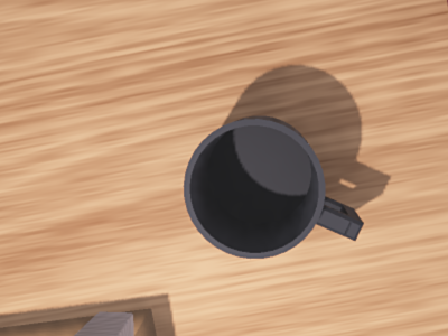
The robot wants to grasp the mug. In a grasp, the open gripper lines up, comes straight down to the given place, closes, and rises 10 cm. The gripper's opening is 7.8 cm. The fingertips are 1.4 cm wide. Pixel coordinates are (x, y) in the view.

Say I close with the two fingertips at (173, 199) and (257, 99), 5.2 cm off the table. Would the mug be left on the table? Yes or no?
Yes
